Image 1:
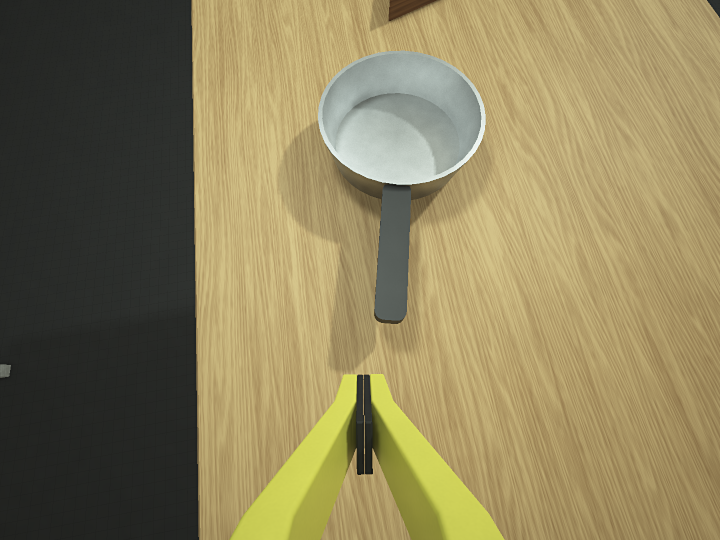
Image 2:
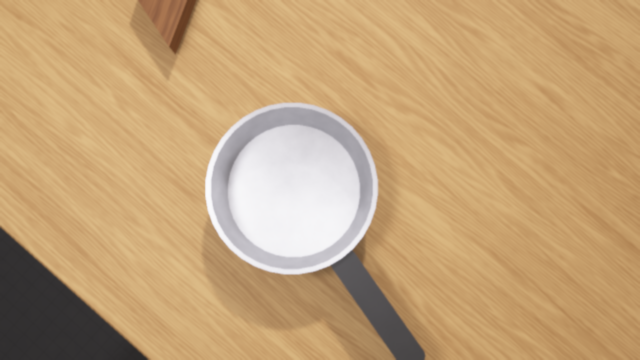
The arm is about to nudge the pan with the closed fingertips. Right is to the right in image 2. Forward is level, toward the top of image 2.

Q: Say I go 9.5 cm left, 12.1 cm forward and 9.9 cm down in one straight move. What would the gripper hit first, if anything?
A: The pan
